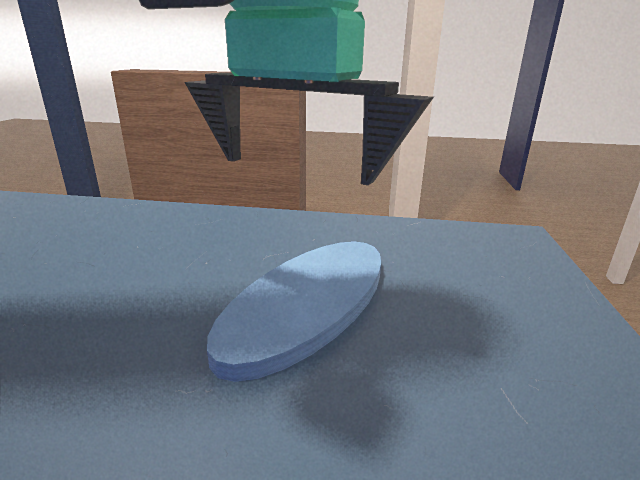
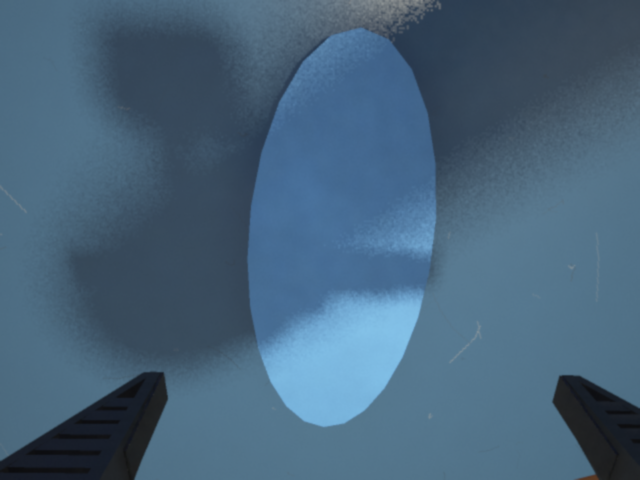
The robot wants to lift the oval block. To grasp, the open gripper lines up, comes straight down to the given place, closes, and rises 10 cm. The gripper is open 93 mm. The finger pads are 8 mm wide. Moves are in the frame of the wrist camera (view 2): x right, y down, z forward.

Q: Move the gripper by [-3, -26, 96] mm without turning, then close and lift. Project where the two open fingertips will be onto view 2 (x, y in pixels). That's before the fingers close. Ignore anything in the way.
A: [232, 258] and [438, 260]

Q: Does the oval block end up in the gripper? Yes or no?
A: Yes

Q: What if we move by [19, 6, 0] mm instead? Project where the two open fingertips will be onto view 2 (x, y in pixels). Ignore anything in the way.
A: [247, 410] and [636, 413]

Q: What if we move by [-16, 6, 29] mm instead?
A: [147, 375] and [454, 377]

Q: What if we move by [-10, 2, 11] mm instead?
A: [143, 378] and [497, 381]

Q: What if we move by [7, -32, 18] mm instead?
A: [212, 249] and [545, 251]

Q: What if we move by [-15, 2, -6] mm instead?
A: [90, 401] and [502, 405]

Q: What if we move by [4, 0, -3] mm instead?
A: [178, 390] and [579, 393]
